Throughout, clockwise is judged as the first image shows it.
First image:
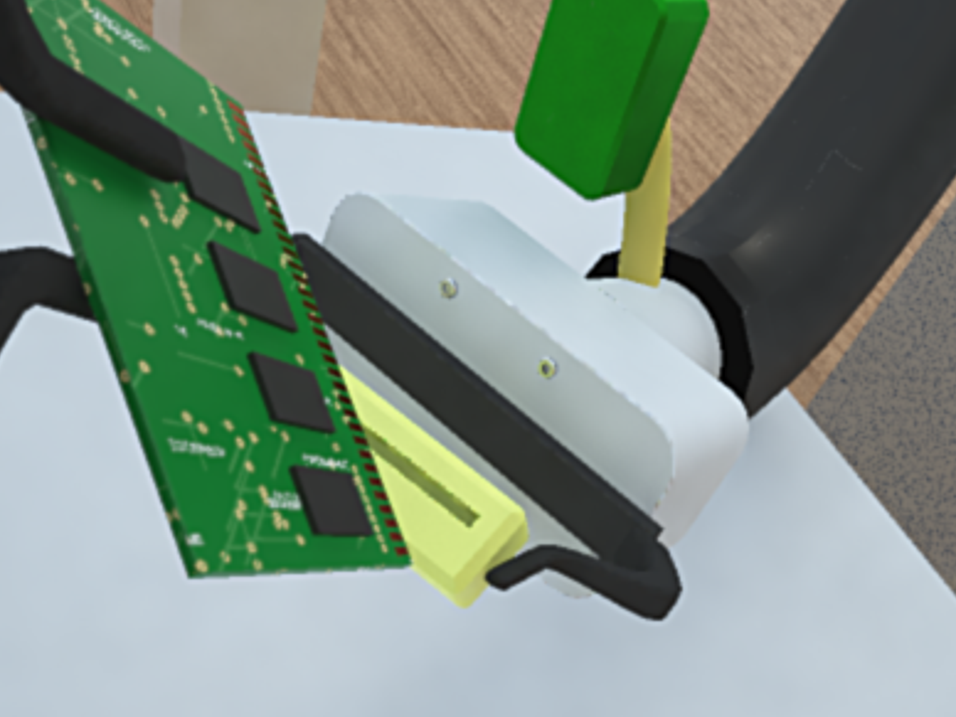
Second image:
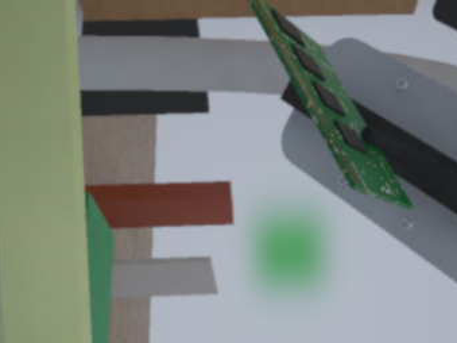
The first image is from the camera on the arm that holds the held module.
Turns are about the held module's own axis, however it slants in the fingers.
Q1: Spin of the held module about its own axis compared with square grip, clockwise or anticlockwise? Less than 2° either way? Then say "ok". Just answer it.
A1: Anticlockwise

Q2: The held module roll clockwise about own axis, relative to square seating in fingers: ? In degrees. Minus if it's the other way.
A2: -23
